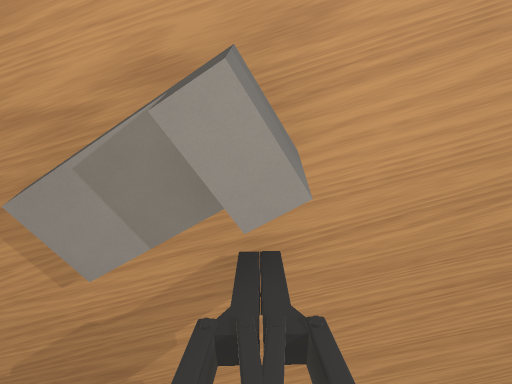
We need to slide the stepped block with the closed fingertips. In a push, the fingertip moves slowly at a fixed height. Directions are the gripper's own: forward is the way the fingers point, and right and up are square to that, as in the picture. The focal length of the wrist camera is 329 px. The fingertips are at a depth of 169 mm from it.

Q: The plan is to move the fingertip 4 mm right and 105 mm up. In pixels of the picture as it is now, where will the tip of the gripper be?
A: [266, 41]

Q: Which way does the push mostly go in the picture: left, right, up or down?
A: up

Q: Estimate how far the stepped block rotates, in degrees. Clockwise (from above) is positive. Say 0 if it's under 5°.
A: -60

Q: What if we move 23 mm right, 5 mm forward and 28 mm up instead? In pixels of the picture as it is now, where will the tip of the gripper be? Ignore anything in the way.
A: [306, 212]

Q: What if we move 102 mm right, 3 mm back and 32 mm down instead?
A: [445, 309]
